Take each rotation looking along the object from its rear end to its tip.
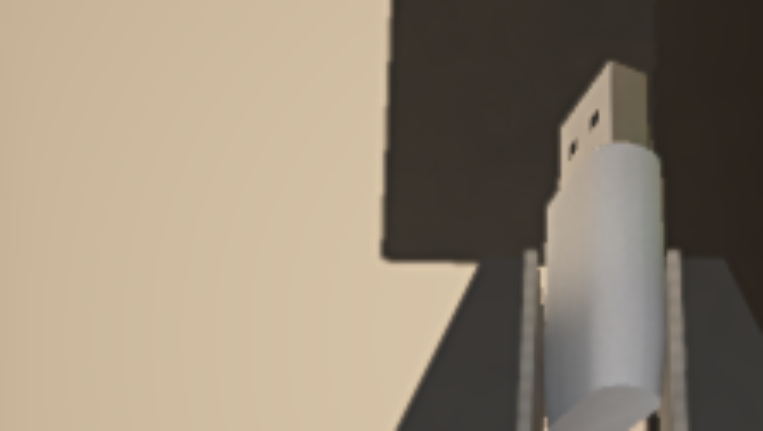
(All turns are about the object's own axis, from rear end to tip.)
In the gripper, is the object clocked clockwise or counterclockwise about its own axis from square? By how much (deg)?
Clockwise, 28 deg
